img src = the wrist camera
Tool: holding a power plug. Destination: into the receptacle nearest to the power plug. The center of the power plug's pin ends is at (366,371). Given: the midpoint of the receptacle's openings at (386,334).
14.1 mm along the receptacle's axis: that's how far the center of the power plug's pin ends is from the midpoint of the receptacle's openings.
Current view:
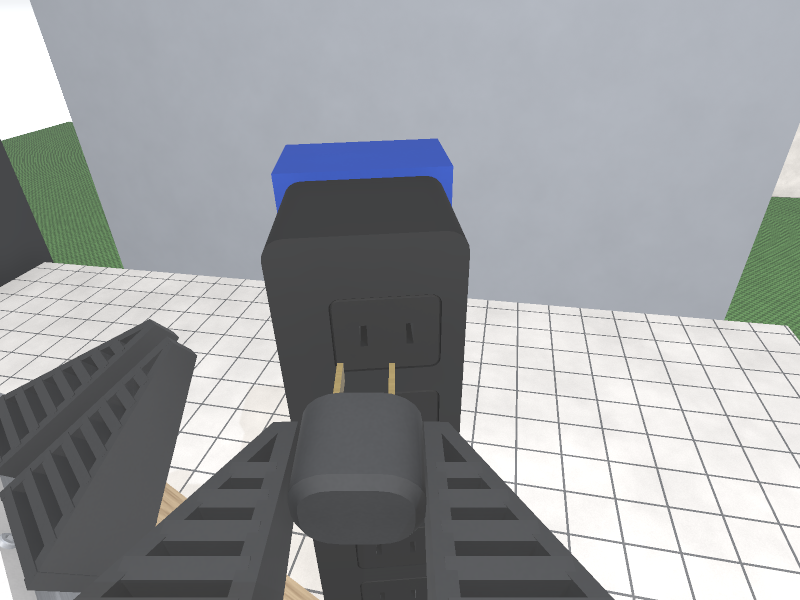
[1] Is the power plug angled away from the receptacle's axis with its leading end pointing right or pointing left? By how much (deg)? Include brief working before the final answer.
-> Leading end at (366,371)
30 mm back along its center line: (359,477)
If it were straight, that would be at (368,467)
The difference has a component of 10.1 px left
At about 5.02 px/mm, that's 10.1 / 5.02 = 2.0 mm
Its back end leans asin(2.0 / 30) = 4° that way, so its leading end points right
Final answer: right, 4°

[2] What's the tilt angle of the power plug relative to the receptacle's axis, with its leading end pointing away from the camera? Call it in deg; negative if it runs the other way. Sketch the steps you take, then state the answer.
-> If it were straight, the power plug would be seen about 39° from end-on
It's seen about 45° from end-on
Its back end leans 45 - 39 = 6° away from the camera, so its leading end points towards the camera
Final answer: -6

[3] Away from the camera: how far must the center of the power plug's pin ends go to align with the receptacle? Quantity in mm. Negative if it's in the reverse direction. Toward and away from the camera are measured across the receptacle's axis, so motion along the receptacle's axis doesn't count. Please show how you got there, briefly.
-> Leading end at (366,371), receptacle at (386,334)
Gap along the axis ≈ 14.1 mm
Pushed straight in, it lands at (365,338)
Its miss has a component of 2.2 px away from the camera
Scale that way ≈ 2.99 px/mm
Offset = 2.2 / 2.99 = 0.7 mm
Final answer: -0.7

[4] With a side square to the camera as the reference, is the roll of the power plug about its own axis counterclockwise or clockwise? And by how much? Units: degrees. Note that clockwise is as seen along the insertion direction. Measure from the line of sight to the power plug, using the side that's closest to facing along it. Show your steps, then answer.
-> Across its leading end, its midline runs from (338,371) to (395,371)
Square to the camera, that would run from (338,369) to (395,372)
So it's rolled about 5° counterclockwise
Final answer: counterclockwise, 5°
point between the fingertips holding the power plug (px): (361,436)
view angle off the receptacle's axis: 35°
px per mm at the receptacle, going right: 3.7
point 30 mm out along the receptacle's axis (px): (393,412)
